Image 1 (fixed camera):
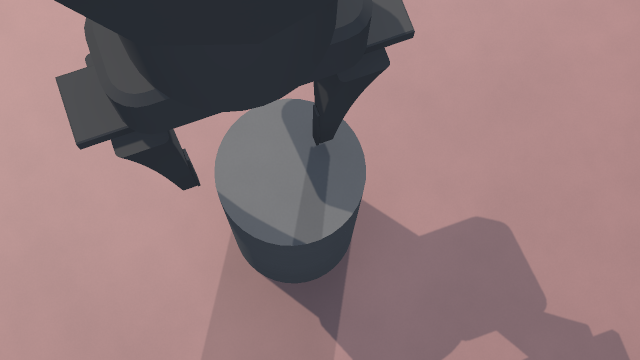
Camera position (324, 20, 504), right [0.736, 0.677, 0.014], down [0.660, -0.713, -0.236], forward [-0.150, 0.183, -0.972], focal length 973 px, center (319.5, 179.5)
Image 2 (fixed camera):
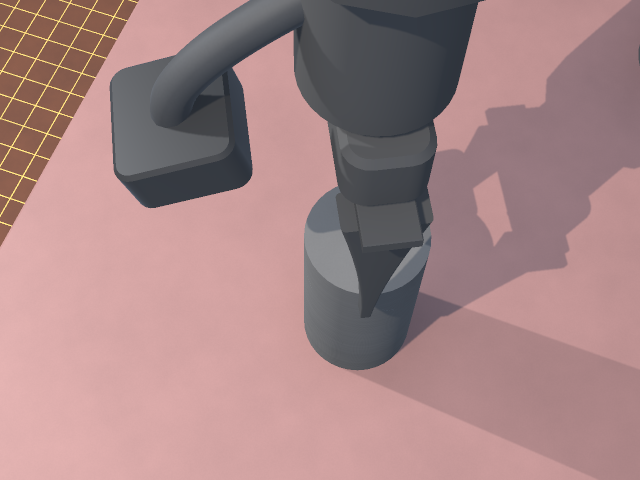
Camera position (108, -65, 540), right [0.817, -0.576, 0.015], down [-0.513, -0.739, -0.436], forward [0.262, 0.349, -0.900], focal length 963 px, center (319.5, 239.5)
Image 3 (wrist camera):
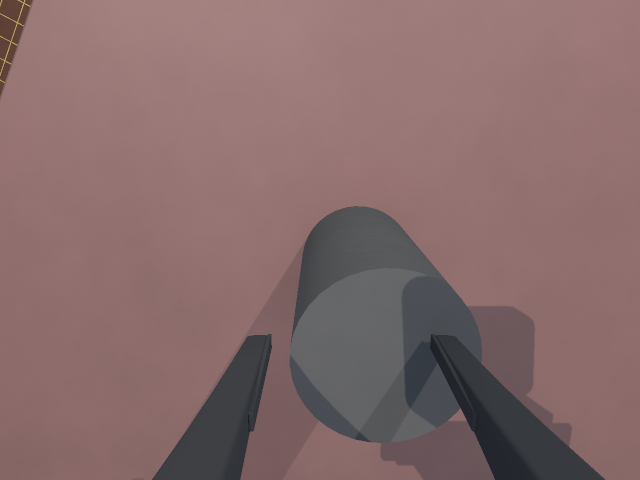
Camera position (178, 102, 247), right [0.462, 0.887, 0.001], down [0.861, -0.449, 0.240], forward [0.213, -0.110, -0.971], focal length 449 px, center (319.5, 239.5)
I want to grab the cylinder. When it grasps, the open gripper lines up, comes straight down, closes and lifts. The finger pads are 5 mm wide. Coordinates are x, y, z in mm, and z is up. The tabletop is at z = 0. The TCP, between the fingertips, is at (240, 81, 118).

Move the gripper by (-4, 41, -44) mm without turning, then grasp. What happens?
A finger hits the cylinder on the way in.
